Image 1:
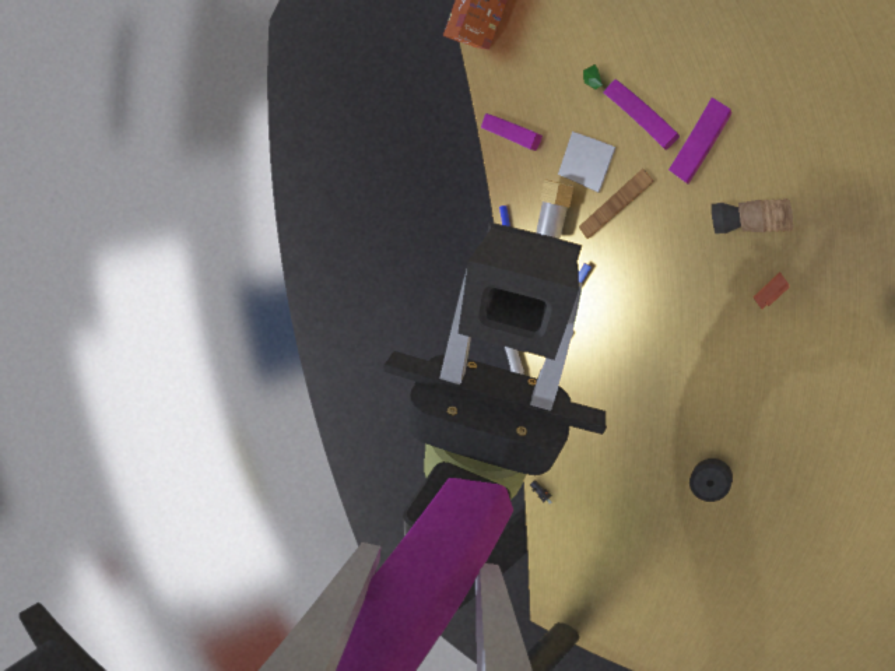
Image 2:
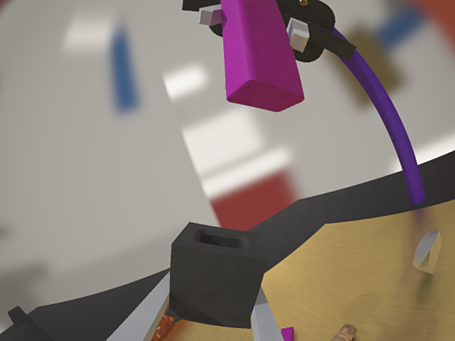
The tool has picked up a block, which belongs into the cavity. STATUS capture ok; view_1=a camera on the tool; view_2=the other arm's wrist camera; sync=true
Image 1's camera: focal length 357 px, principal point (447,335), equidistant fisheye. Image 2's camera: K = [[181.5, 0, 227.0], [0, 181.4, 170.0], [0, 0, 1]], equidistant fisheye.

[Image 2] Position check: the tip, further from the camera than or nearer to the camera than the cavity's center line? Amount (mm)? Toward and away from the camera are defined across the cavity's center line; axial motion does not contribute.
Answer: nearer, 29.8 mm
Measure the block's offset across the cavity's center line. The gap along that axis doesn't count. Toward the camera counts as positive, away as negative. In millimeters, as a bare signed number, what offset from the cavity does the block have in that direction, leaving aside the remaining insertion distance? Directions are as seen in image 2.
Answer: 29.8
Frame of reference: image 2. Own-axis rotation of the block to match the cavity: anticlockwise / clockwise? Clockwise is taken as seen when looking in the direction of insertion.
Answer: clockwise
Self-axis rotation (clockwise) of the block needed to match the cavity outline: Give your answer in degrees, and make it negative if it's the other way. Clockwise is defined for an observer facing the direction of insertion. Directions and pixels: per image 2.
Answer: 30
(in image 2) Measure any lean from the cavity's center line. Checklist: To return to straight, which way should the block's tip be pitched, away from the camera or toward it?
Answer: The tip should be pitched 4° away from the camera.
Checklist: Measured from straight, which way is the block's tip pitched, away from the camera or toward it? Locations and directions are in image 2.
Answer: The tip is pitched 4° toward the camera.
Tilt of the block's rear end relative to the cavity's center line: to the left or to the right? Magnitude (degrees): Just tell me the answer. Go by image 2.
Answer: left, 12 degrees
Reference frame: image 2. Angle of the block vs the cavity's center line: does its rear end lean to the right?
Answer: no
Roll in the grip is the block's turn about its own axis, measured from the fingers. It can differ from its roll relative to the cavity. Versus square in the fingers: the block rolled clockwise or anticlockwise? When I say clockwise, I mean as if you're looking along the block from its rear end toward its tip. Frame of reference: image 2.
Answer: anticlockwise
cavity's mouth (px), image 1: (514,313)
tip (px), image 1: (480,494)
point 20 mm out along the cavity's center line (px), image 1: (503,348)
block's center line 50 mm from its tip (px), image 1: (378,641)
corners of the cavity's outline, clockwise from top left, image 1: (488,288), (547,304), (538,336), (482,321)
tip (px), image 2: (267,99)
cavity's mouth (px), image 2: (221,238)
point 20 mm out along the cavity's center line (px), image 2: (229,193)
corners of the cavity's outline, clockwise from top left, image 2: (202,229), (243,236), (245,247), (196,240)
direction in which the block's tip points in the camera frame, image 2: [0.05, 1.00, -0.07]
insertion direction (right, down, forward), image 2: [-0.15, 0.99, 0.02]
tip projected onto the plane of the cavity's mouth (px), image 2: (237,280)
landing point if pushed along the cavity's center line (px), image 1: (512,383)
